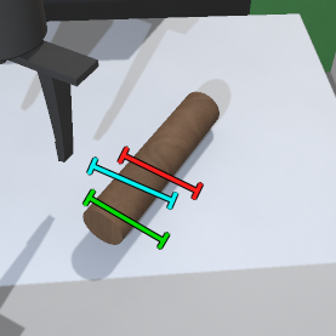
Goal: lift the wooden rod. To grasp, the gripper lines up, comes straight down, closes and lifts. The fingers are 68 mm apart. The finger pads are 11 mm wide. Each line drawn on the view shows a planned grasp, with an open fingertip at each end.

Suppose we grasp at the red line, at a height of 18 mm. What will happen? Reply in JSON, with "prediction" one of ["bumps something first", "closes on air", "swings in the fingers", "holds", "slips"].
{"prediction": "holds"}
